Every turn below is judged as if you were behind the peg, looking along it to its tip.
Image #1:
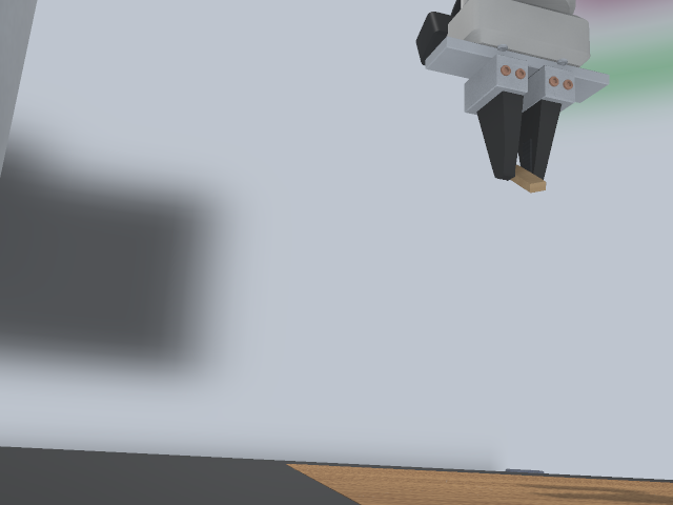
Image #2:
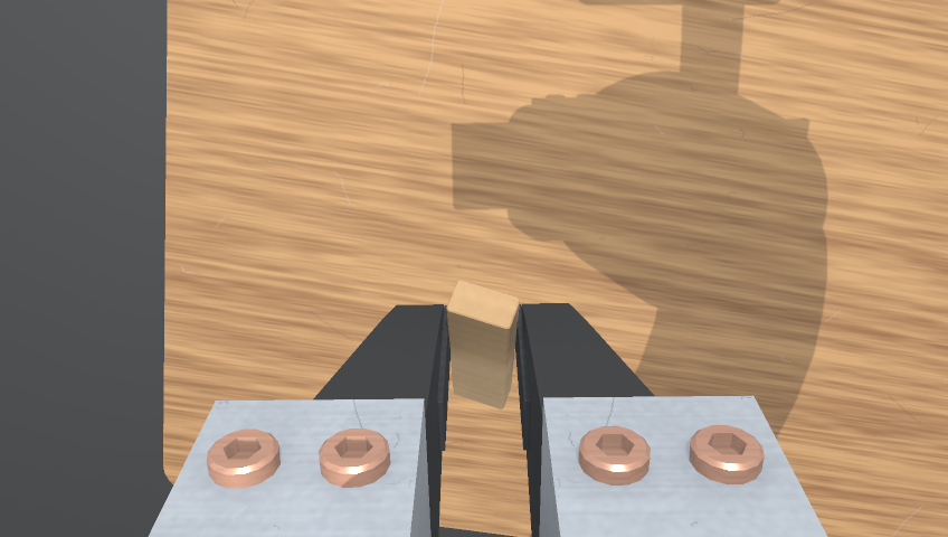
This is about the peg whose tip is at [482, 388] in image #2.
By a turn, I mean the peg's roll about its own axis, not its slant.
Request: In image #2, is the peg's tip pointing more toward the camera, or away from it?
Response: Away
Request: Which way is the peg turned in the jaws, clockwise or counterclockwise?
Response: Clockwise
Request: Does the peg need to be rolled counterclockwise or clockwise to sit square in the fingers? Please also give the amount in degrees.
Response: 19° counterclockwise
